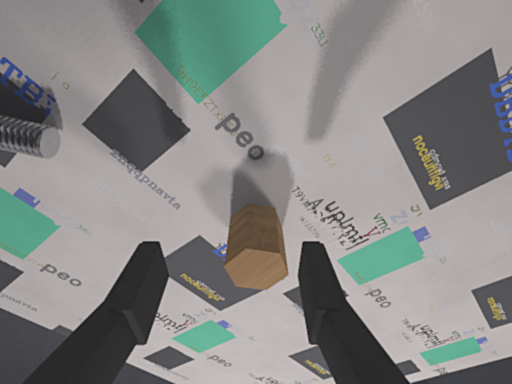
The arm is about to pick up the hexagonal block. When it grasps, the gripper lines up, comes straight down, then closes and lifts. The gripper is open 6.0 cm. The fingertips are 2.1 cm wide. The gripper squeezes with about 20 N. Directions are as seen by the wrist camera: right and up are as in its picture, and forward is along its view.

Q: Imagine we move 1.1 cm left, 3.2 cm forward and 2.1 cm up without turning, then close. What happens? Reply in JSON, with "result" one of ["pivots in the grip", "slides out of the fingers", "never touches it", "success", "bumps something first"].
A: {"result": "bumps something first"}
